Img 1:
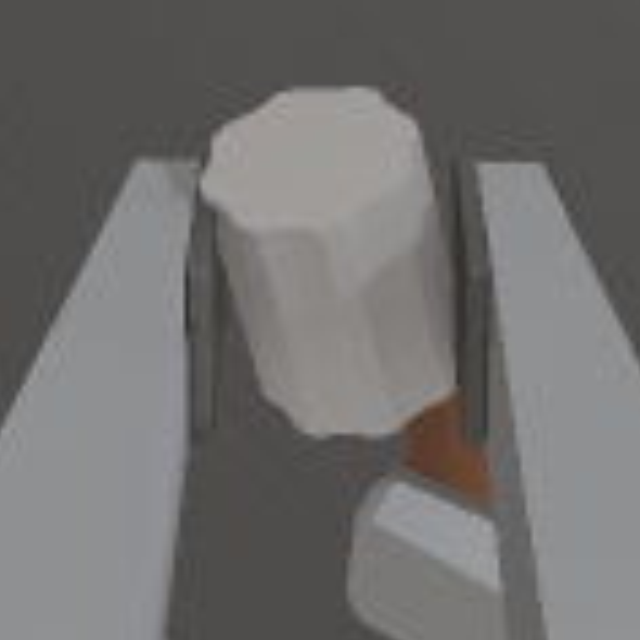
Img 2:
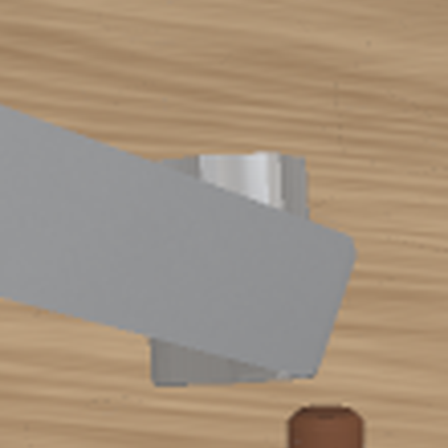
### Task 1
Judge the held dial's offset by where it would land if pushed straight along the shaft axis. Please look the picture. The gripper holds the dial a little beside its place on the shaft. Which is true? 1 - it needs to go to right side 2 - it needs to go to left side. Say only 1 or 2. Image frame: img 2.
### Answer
1
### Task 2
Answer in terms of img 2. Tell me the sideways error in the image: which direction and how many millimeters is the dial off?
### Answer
Left, 8.6 mm
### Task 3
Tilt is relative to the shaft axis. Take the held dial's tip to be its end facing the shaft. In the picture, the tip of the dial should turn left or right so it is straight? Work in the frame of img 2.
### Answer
left
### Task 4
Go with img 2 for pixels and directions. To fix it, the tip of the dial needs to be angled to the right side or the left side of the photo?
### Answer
It needs to be angled to the left side.
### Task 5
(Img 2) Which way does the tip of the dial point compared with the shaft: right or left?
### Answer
Right
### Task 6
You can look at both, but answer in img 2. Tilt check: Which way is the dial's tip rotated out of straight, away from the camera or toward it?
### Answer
The tip is rotated 11° toward the camera.
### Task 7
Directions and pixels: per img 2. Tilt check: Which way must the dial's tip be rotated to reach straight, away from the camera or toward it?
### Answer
The tip must be rotated 11° away from the camera.
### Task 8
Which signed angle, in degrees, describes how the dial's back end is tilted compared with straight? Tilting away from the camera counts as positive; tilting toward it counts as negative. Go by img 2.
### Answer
+11°
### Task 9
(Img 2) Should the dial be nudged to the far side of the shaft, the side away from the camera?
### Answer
No
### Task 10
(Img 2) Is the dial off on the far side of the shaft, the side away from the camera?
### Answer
Yes
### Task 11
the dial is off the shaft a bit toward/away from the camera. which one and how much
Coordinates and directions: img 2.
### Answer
away, 4.0 mm
